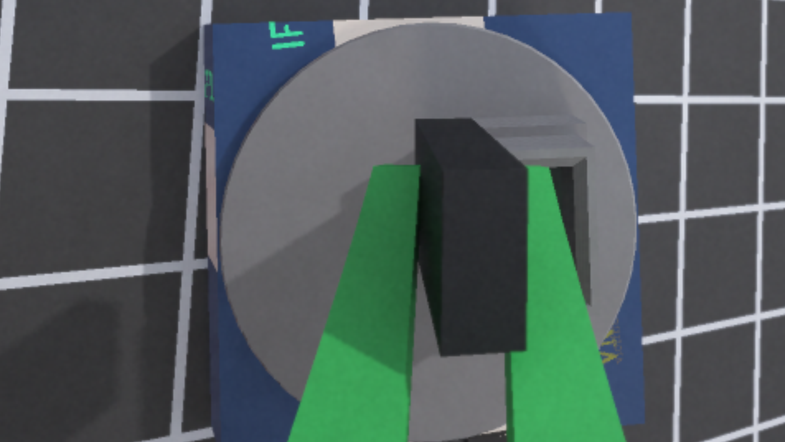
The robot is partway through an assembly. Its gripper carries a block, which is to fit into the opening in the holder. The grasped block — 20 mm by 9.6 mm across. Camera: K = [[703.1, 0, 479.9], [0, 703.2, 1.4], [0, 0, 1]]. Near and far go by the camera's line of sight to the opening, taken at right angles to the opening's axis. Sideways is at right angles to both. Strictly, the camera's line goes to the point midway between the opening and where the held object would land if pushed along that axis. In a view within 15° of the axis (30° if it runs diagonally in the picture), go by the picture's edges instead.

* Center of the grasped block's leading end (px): [442, 178]
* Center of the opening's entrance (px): [544, 234]
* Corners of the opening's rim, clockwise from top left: [509, 171], [575, 168], [579, 296], [513, 300]
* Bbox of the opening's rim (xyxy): [509, 168, 579, 300]
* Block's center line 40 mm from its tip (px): [482, 256]
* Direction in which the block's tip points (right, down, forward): [-0.16, 0.03, 0.99]
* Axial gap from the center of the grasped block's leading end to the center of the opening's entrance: 2 mm
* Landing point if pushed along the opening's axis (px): [442, 175]
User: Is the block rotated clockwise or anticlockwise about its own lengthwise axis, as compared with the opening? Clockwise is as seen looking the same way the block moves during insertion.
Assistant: Clockwise
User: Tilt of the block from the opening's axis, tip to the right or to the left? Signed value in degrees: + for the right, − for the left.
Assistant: -3.9
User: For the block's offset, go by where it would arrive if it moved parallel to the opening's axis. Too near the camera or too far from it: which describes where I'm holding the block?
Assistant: Too near the camera.
